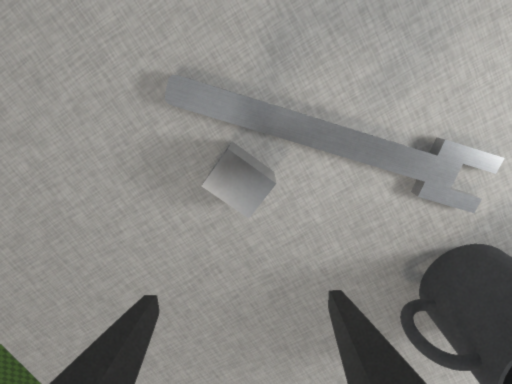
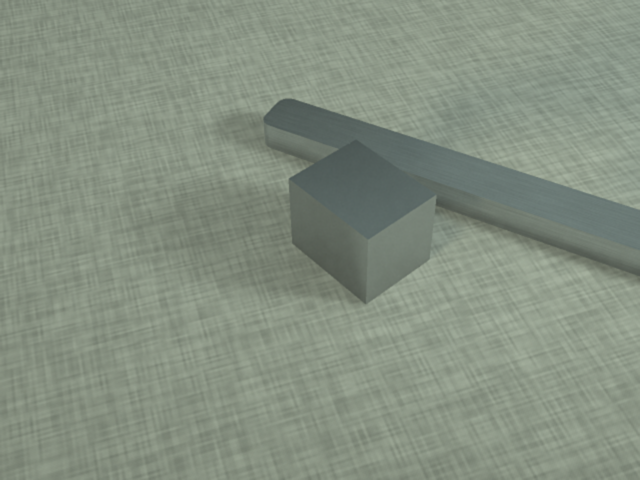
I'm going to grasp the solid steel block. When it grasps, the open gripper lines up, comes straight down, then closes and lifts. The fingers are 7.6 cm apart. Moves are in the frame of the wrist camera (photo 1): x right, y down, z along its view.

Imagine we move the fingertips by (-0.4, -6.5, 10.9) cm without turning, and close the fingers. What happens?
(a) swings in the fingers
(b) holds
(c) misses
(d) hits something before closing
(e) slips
b

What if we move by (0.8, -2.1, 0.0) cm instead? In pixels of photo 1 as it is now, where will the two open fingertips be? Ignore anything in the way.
(177, 255) and (347, 251)
